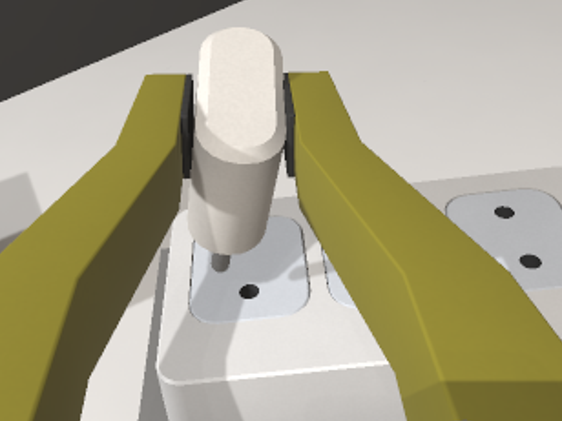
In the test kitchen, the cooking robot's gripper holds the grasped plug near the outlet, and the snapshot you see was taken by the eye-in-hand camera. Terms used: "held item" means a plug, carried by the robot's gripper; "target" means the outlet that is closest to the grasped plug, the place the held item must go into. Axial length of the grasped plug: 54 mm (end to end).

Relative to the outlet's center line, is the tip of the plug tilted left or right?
Left
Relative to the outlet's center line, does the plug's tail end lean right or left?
Right
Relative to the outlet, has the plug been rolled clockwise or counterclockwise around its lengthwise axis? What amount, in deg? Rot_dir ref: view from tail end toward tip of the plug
Clockwise, 1°
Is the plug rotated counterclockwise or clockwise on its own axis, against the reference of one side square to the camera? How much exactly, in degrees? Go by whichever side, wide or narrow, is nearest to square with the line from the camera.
Counterclockwise, 6°
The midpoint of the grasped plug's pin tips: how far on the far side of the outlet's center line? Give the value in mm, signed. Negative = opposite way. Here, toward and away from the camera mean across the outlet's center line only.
-3
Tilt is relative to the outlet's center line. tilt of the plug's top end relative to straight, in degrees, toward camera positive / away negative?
+21°
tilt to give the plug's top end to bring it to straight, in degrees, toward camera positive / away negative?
-21°
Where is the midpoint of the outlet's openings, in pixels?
x=248, y=264
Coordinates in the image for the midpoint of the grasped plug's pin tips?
x=221, y=230
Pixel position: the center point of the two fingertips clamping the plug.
x=237, y=102
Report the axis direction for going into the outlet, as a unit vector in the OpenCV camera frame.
[0.13, 0.91, 0.39]
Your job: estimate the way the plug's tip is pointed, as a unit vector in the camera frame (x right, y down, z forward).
[-0.09, 0.74, 0.67]
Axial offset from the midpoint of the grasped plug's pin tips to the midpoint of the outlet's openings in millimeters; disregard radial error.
15 mm
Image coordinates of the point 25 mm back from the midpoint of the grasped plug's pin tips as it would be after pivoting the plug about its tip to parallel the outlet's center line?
x=205, y=145
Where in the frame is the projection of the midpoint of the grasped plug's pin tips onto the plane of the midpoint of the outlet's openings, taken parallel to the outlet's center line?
x=229, y=276
